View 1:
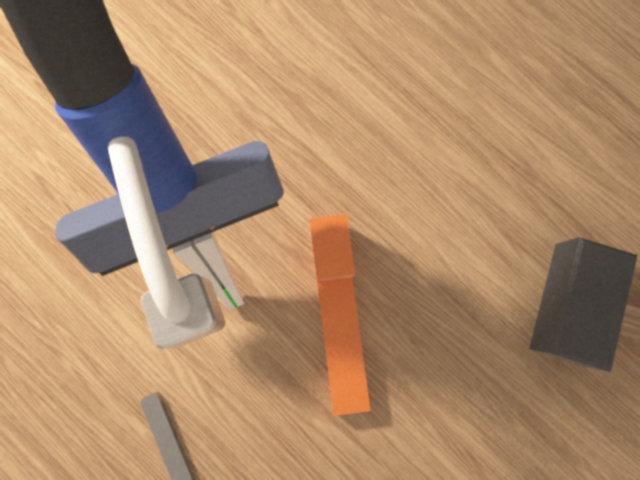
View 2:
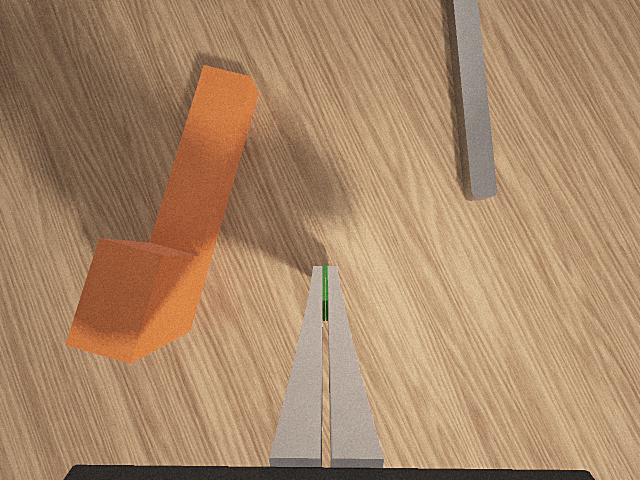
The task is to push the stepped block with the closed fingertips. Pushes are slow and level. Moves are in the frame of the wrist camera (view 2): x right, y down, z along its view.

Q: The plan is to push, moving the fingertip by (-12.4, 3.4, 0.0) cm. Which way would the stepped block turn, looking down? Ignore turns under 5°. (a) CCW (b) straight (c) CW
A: c

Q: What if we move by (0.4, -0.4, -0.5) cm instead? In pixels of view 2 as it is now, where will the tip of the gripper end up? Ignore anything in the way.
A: (333, 268)

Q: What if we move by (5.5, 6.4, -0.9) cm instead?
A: (423, 391)

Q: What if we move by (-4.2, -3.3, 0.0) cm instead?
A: (255, 218)
